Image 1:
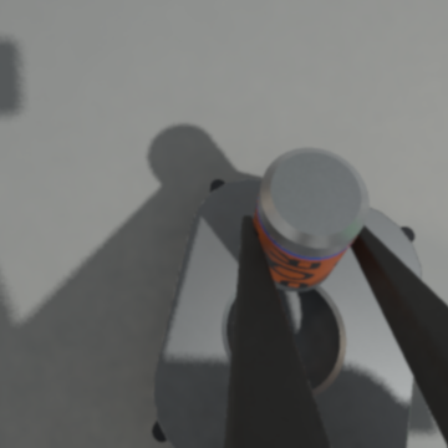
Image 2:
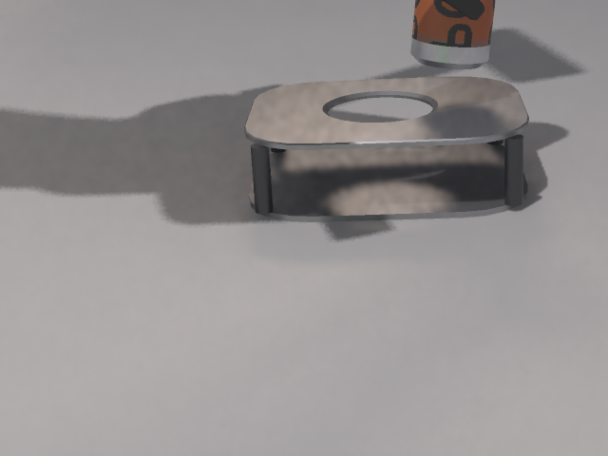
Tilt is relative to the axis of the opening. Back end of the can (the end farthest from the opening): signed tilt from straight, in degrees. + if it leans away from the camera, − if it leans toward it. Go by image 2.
2°

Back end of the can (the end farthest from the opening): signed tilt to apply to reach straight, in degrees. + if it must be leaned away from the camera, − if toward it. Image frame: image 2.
-2°

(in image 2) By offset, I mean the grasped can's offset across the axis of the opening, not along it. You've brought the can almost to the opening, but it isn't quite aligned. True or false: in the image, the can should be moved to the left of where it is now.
True

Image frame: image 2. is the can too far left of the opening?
no

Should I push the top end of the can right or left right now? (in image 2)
Left

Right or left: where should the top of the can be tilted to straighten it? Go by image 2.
left

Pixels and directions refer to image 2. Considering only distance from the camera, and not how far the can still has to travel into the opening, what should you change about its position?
Move it closer to the camera

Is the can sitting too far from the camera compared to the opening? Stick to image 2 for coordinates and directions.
Yes

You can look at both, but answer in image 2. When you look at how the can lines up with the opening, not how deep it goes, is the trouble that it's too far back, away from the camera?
Yes
